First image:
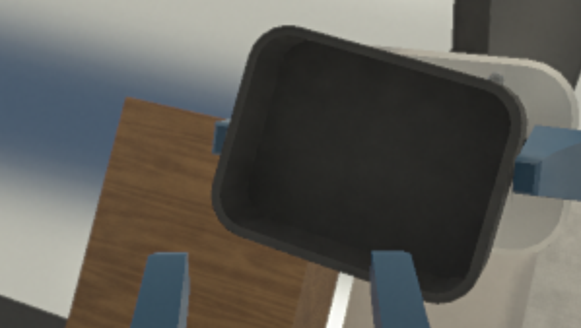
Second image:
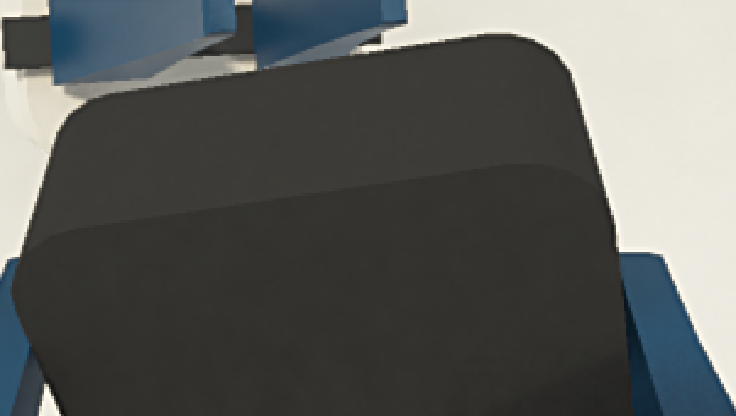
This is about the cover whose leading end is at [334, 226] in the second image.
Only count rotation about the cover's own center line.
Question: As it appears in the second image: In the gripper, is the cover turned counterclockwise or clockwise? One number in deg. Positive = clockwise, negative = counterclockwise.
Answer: -10
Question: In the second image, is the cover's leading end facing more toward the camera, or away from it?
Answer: Away
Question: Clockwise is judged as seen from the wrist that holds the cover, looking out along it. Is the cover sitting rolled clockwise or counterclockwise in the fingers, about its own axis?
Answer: Counterclockwise
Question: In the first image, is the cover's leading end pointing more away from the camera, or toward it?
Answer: Toward
